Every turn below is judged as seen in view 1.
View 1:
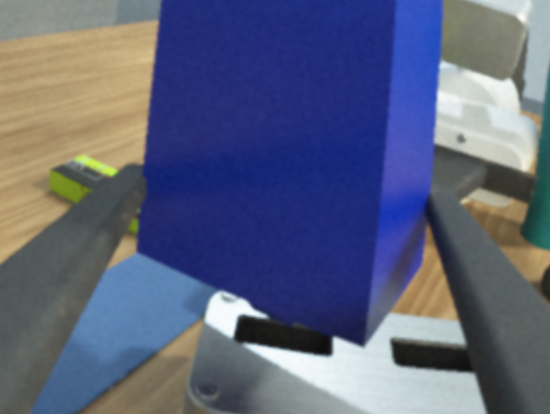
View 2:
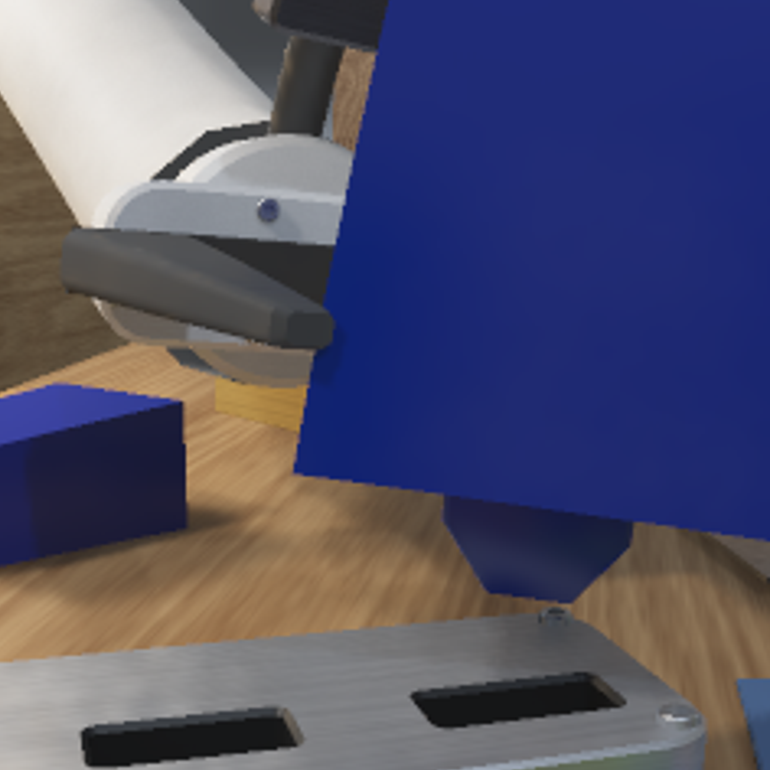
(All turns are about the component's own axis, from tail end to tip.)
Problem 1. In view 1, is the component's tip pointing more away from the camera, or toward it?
away
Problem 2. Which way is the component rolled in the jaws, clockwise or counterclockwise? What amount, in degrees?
27° clockwise
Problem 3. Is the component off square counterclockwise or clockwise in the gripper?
clockwise
